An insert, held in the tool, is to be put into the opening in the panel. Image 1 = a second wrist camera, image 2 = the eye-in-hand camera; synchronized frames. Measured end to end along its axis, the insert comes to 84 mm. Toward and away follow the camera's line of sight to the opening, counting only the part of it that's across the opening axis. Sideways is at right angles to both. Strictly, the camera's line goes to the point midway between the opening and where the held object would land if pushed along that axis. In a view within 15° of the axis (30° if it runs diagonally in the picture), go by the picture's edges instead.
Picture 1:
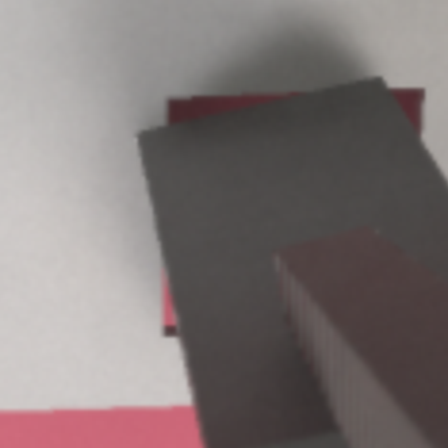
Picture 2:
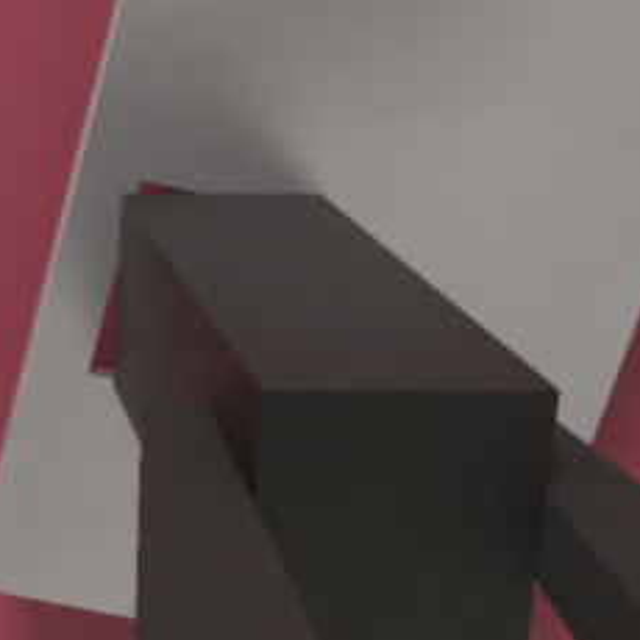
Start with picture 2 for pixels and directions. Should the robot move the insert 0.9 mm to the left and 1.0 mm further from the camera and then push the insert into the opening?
Not yet. Turn the insert 12.0 deg clockwise, as seen from its back end. Then make that move, and slide it straight in.
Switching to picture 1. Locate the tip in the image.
[278, 219]
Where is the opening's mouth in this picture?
[290, 215]
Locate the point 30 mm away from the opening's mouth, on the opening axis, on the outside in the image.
[343, 312]
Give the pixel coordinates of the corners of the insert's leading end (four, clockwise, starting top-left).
[135, 132], [380, 75], [418, 303], [181, 354]
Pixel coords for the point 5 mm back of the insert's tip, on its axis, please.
[284, 233]
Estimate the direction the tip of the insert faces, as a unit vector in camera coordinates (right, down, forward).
[0.08, -0.41, 0.91]
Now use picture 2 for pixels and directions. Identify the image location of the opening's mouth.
[211, 299]
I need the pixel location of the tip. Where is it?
[214, 290]
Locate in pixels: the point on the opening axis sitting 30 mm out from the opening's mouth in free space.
[258, 375]
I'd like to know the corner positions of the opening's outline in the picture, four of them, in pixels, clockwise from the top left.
[139, 180], [339, 222], [280, 412], [87, 373]
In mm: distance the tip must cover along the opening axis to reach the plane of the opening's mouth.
0.7 mm
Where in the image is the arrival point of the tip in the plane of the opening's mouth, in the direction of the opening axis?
[213, 289]
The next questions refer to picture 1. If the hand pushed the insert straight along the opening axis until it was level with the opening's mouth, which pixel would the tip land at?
[277, 216]
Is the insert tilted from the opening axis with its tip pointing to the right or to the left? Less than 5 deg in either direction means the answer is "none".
none
